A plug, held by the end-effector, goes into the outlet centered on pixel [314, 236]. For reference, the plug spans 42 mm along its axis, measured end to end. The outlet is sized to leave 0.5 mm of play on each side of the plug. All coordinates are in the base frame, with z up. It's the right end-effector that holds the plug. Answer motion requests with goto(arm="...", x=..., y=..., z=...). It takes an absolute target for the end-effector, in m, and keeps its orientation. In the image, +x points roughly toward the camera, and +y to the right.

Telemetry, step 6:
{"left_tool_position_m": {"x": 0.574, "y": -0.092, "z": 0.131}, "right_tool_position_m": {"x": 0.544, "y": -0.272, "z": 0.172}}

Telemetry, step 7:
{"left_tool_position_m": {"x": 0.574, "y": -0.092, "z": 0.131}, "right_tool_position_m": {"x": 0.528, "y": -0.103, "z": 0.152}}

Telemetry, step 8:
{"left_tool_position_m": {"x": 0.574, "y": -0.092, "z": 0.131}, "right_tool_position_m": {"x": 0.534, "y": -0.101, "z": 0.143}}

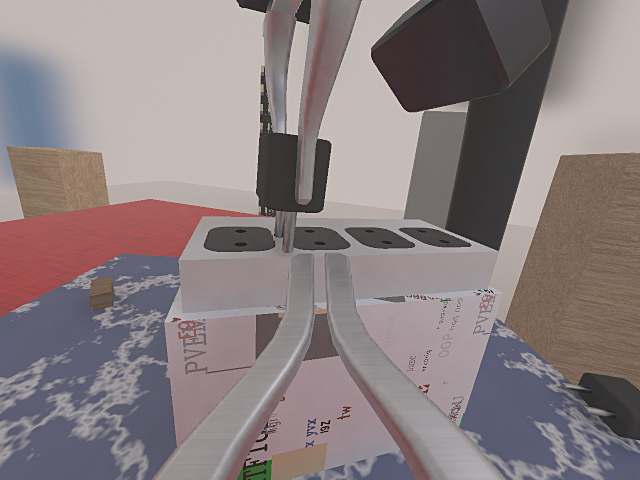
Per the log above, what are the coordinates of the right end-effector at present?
{"x": 0.534, "y": -0.101, "z": 0.143}
